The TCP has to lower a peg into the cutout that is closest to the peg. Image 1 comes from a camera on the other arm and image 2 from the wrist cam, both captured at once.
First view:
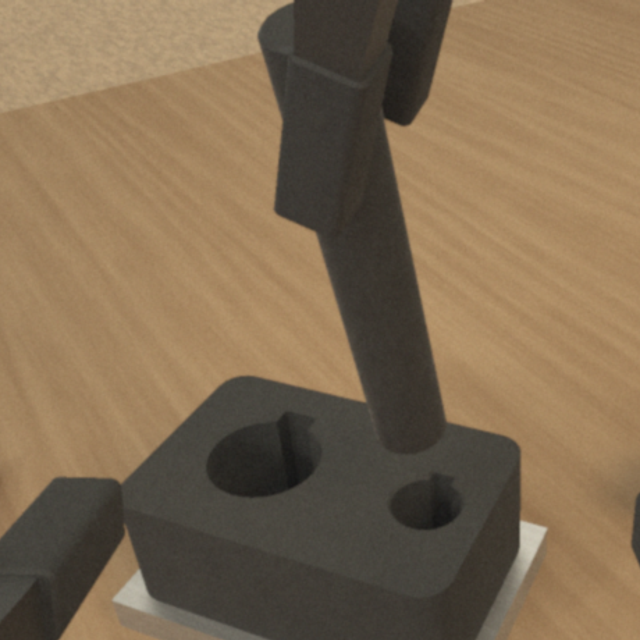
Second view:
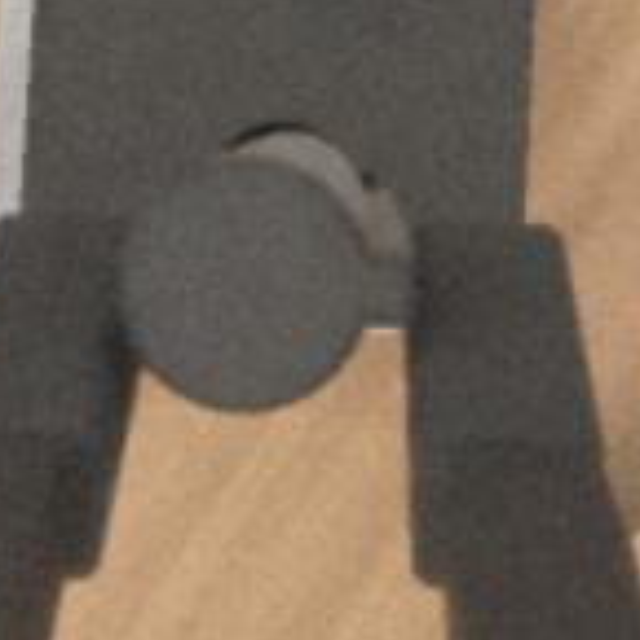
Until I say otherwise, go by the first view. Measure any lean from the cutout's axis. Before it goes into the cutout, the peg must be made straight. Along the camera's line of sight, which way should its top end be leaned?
Away from the camera
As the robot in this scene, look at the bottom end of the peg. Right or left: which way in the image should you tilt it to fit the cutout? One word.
left
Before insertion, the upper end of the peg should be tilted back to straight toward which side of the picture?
Right
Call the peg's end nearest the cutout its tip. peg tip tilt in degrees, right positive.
6
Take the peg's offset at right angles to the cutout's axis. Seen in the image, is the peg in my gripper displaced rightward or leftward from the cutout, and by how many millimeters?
Leftward, 1.9 mm
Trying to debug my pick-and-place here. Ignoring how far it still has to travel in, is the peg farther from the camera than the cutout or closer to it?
Closer
